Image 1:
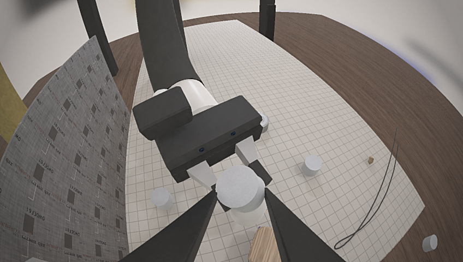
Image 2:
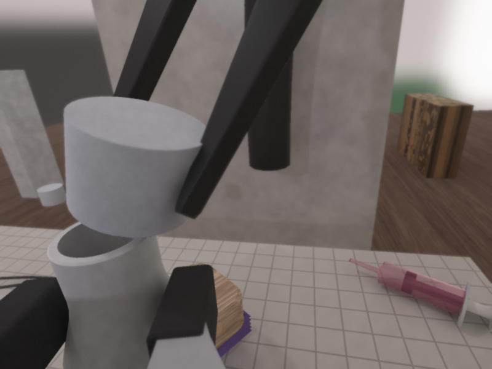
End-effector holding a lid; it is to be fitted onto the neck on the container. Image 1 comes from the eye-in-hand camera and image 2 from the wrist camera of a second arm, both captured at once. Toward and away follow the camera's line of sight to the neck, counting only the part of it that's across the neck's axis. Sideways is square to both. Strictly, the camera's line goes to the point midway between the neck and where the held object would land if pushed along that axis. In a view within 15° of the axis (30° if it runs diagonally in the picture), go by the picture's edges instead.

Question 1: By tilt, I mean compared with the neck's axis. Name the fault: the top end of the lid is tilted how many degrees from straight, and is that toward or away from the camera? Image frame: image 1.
8 degrees toward the camera
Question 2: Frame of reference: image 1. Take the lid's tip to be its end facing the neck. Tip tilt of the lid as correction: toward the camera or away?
As correction, the tip should be tilted 8° toward the camera.
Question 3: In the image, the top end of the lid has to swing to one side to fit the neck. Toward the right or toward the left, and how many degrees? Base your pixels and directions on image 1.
Toward the right, 19°
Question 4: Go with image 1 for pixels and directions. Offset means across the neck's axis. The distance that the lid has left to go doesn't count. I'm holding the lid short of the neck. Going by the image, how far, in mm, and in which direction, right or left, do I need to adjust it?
3 mm, right
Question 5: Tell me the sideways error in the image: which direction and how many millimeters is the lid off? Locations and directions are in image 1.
Left, 3 mm
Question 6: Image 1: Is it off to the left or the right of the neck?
left
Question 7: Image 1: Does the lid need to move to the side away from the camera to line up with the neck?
Yes
